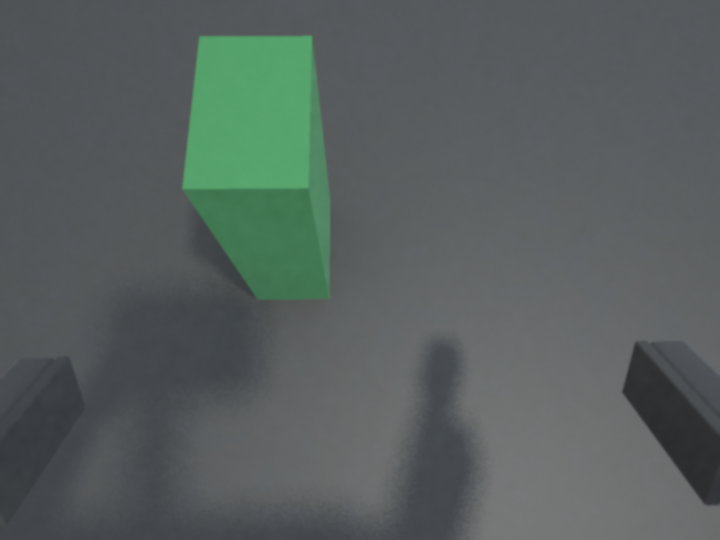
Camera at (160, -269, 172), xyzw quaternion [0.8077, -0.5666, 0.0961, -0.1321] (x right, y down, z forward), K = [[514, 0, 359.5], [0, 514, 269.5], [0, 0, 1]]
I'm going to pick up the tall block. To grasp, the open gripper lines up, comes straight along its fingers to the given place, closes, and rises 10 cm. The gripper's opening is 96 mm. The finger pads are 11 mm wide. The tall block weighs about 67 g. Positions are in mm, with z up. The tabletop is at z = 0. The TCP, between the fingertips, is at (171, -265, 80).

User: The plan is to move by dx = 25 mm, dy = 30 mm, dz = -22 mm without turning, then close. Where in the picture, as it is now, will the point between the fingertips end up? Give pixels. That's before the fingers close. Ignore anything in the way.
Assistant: (271, 242)

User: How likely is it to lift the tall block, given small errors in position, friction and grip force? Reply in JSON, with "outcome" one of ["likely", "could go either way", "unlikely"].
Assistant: {"outcome": "could go either way"}

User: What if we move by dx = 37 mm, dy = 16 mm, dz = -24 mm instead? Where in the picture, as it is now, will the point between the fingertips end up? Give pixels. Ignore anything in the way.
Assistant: (345, 221)

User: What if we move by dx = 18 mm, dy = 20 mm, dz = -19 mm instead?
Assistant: (300, 278)

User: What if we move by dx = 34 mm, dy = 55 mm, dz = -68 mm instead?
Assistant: (234, 246)

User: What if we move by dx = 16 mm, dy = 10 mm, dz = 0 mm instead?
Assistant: (335, 271)

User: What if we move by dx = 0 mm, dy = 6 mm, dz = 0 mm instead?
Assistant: (323, 362)

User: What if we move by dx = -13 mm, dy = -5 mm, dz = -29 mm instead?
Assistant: (357, 453)
